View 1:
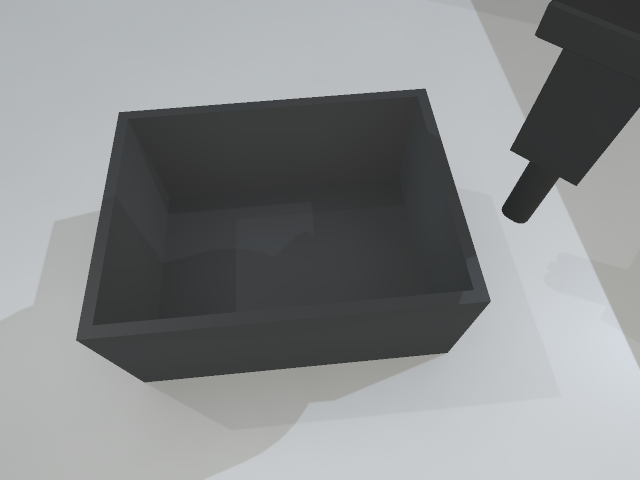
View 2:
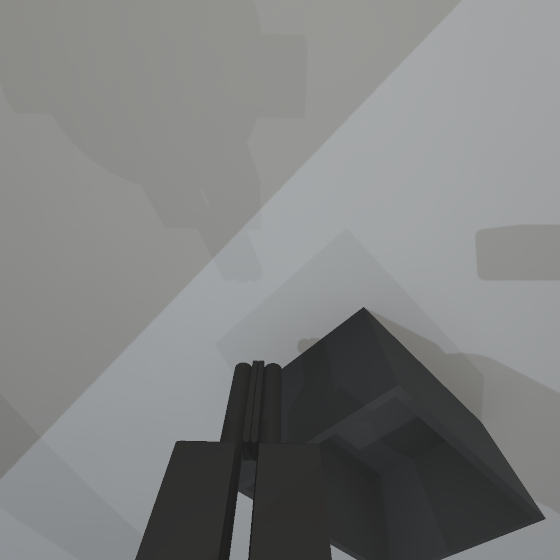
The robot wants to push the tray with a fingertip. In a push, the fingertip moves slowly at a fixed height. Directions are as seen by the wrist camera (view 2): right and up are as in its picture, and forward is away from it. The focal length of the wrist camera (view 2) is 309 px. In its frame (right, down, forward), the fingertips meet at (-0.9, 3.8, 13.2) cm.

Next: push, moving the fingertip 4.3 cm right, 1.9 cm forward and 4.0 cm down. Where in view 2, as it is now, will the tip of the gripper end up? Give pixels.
(349, 439)

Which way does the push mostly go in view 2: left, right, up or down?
right

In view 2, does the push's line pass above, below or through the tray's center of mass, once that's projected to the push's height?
Through it

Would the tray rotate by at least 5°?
No.

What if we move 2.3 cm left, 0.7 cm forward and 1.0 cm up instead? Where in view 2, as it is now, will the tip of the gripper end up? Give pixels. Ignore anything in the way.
(209, 342)

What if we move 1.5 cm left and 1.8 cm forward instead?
(230, 358)
